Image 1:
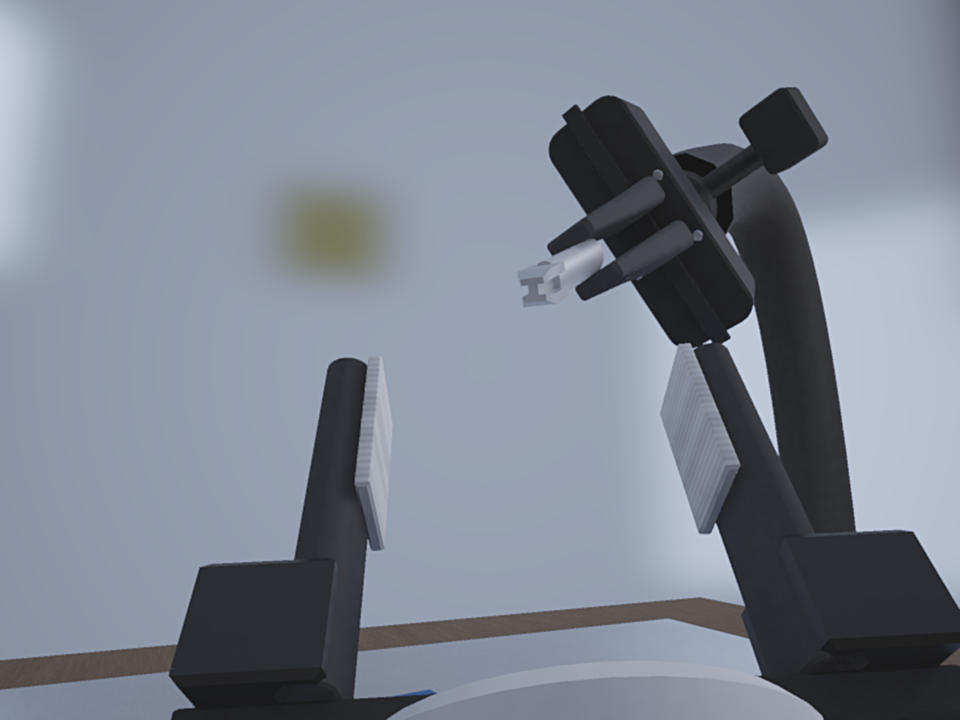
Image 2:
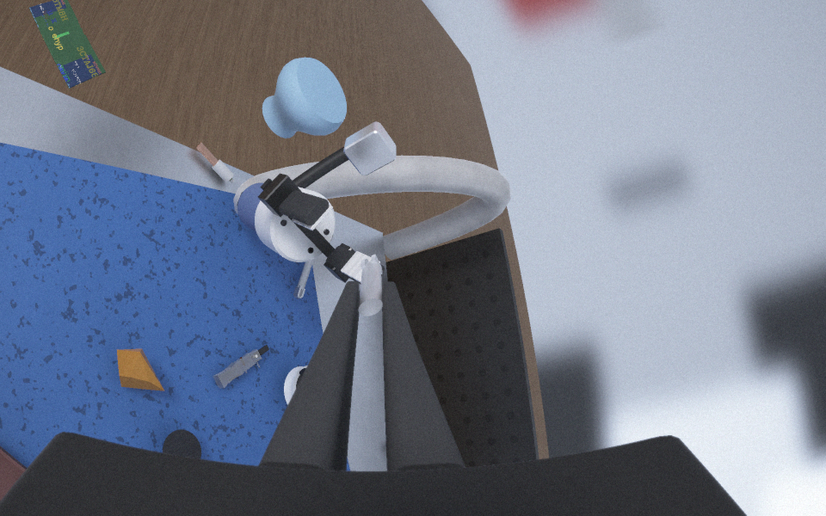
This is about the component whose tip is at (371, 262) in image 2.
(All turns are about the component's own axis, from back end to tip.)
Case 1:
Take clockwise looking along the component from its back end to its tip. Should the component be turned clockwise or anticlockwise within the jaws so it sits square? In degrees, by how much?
26 deg clockwise

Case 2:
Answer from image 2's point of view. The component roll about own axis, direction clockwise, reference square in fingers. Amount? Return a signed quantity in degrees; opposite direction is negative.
-26

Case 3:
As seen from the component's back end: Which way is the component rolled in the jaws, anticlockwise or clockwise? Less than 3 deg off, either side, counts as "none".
Anticlockwise

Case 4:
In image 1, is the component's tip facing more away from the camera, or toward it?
Toward
